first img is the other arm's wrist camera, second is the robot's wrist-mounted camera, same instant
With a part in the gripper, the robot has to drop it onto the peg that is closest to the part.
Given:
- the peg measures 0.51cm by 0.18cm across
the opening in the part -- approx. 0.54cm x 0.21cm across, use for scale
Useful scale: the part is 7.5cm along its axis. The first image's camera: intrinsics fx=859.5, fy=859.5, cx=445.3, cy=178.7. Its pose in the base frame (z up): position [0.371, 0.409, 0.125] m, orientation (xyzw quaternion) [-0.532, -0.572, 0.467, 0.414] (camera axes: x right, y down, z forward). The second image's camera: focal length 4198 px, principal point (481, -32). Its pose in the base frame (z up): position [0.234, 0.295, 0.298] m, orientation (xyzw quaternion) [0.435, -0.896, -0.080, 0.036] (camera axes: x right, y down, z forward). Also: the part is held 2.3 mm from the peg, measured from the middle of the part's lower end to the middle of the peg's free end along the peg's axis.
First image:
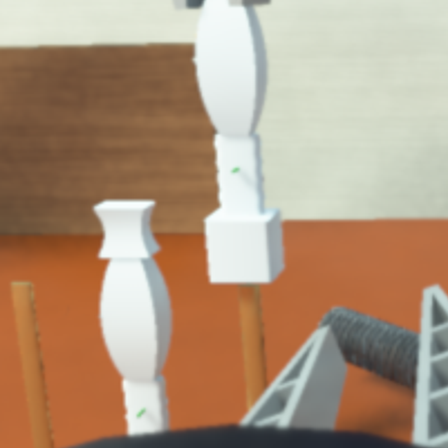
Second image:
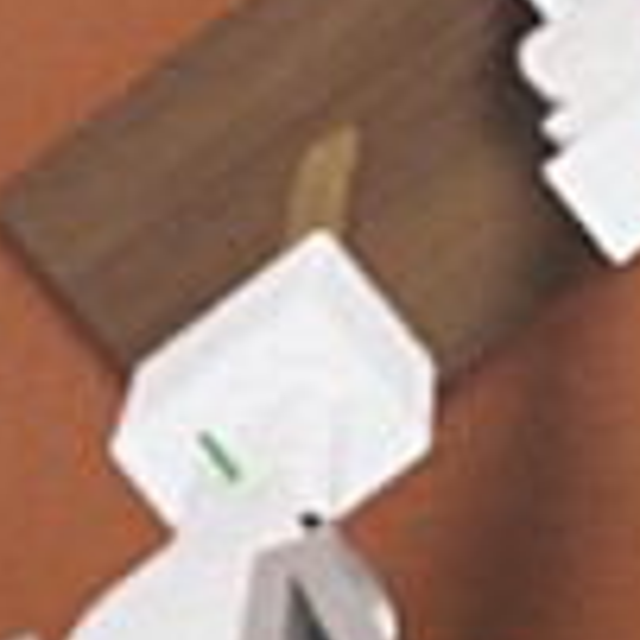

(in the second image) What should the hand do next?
It's lined up and straight, so push it straight on.
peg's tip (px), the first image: (248, 285)
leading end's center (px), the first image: (248, 275)
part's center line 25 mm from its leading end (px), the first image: (240, 168)
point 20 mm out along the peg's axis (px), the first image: (242, 200)
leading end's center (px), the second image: (285, 371)
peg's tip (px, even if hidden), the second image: (287, 360)
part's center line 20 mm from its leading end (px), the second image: (264, 473)
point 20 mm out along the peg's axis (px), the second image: (268, 459)
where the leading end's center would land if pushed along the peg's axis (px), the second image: (287, 361)
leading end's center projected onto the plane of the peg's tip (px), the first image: (248, 285)
